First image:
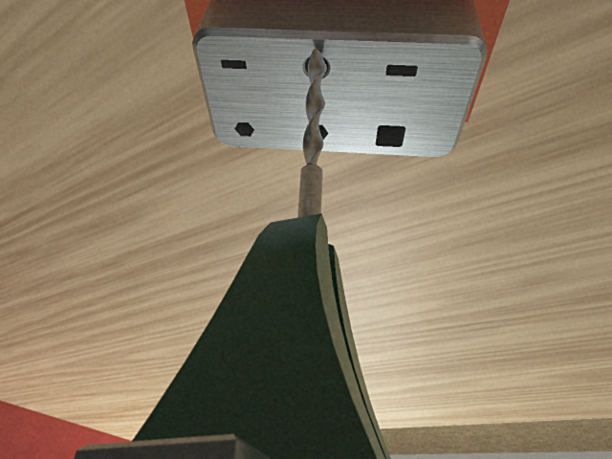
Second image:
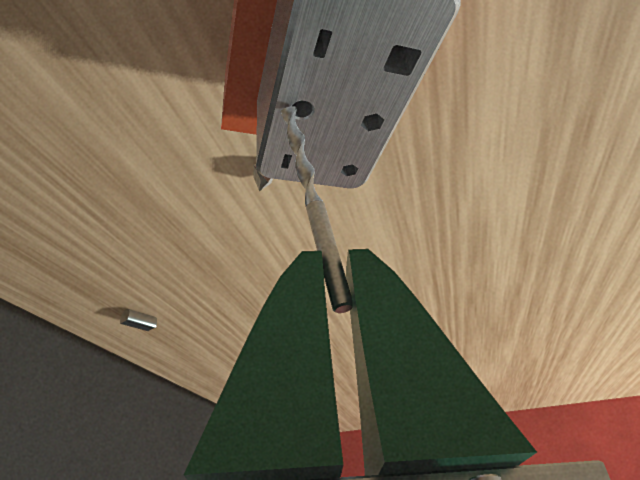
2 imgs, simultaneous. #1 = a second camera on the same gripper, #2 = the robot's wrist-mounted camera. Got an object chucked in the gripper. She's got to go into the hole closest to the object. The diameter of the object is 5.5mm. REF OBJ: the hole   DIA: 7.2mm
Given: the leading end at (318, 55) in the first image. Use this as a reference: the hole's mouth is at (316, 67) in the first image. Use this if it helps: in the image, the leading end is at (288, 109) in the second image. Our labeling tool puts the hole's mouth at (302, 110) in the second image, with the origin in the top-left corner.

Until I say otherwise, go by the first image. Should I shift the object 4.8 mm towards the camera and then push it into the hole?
Not yet. That move goes the wrong way. Tilt the object's rear end 3.4° left and 8.6° towards the camera, pivoting on its leading end. Shift the object 4.8 mm away from the camera. Then push it straight in.
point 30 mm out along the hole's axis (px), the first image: (307, 133)
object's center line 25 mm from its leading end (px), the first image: (314, 121)
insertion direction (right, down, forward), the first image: [0.09, -0.80, 0.60]
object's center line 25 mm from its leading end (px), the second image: (303, 165)
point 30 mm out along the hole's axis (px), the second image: (306, 178)
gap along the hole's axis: 1.5 mm
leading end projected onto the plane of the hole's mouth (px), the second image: (288, 106)
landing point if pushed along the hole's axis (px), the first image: (318, 53)

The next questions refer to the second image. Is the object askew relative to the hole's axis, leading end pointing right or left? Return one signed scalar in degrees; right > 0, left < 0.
-9.2
